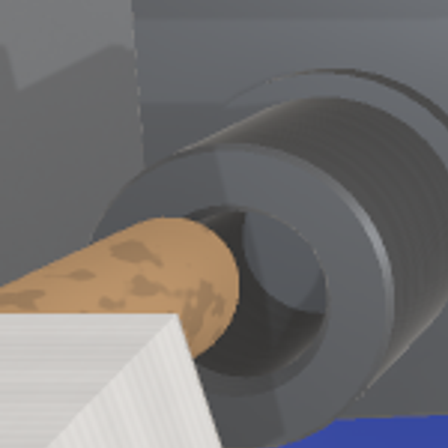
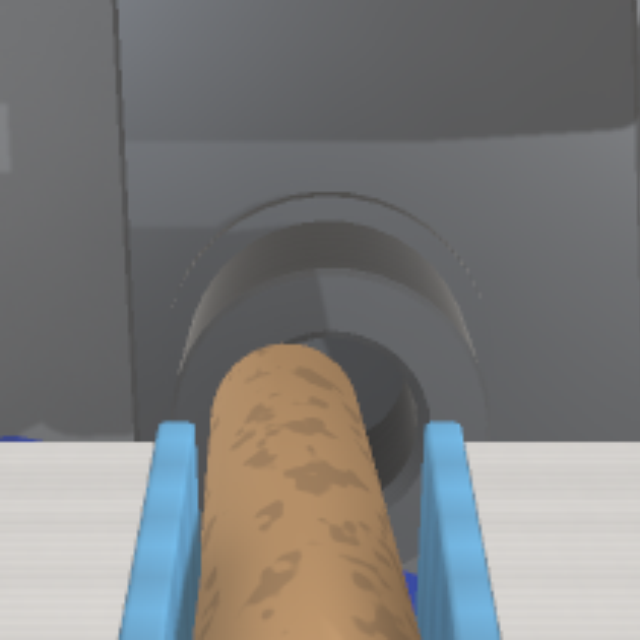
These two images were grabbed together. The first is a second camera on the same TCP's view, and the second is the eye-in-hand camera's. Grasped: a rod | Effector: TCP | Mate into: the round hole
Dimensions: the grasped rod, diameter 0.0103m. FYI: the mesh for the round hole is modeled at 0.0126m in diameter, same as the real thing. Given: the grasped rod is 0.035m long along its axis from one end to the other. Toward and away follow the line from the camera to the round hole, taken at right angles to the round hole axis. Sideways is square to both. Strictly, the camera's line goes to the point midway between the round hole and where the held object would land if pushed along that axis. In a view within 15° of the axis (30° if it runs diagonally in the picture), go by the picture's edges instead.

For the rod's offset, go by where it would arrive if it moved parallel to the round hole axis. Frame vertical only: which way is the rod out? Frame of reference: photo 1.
Toward the top

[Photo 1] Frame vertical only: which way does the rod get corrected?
Toward the bottom

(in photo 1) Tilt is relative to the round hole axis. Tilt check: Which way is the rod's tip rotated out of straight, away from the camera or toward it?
The tip is rotated 6° away from the camera.

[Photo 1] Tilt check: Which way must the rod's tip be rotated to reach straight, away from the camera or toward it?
The tip must be rotated 6° toward the camera.

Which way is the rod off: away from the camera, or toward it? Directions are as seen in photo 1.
away

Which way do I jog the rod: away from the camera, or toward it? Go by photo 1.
toward

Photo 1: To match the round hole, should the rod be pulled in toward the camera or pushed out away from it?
Pulled in

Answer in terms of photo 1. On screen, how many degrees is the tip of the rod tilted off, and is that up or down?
3°, down
